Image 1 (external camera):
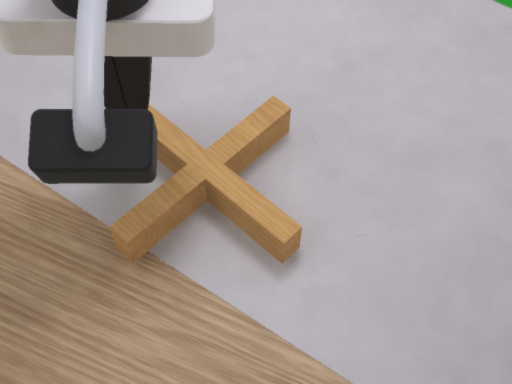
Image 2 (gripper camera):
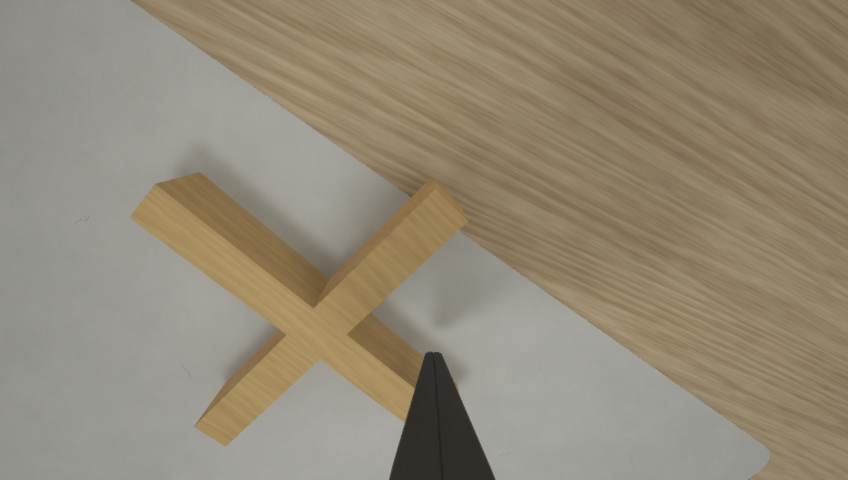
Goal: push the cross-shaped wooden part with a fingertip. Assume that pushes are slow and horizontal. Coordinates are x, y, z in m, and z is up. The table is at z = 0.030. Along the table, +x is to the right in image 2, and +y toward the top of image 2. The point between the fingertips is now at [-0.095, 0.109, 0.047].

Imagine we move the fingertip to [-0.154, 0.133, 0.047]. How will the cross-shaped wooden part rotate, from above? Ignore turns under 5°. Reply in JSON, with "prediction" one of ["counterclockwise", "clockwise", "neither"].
{"prediction": "neither"}

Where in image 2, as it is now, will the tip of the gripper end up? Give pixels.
[306, 312]

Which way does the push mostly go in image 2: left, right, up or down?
left
